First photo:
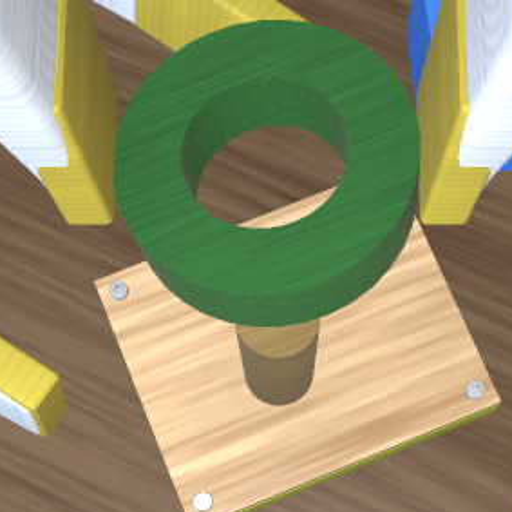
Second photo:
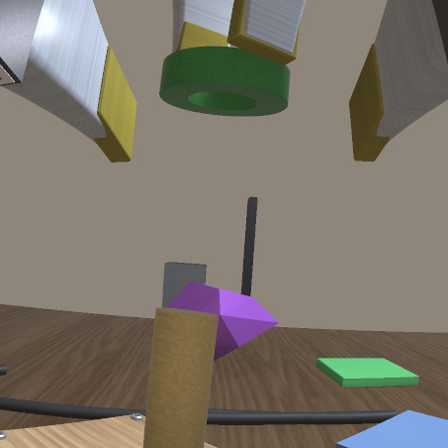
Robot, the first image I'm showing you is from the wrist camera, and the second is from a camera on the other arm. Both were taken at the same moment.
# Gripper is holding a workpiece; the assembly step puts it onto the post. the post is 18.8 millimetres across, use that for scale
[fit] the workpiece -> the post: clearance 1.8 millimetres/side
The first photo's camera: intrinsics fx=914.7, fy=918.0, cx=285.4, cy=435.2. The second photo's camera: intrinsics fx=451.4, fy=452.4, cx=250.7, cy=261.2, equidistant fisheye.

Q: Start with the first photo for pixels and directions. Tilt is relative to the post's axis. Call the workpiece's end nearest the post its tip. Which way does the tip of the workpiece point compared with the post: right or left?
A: Right
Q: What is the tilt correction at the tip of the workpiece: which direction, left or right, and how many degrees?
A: Left, 6°
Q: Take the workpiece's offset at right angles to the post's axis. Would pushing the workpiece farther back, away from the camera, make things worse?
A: No
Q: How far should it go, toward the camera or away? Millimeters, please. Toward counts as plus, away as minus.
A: -2.6 mm
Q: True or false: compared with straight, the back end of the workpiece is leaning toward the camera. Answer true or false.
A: false
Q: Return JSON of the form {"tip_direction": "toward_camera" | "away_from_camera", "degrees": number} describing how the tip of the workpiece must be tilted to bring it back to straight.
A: {"tip_direction": "away_from_camera", "degrees": 6}
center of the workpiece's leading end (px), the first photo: [273, 194]
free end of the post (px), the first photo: [277, 315]
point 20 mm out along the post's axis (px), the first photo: [276, 284]
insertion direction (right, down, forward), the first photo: [0.00, 0.17, 0.99]
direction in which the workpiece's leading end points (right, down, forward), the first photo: [0.10, 0.27, 0.96]
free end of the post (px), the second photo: [187, 312]
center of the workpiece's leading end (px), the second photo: [223, 101]
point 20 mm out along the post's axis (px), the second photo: [195, 245]
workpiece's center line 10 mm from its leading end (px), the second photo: [226, 72]
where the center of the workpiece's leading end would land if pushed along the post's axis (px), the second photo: [195, 312]
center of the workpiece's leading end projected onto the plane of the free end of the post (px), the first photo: [277, 326]
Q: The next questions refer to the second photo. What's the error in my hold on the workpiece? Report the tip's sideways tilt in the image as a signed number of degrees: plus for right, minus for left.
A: 3°
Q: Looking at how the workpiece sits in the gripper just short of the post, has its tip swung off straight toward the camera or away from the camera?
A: Its tip has swung 8° away from the camera.
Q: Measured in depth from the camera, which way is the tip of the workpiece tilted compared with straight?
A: Away from the camera
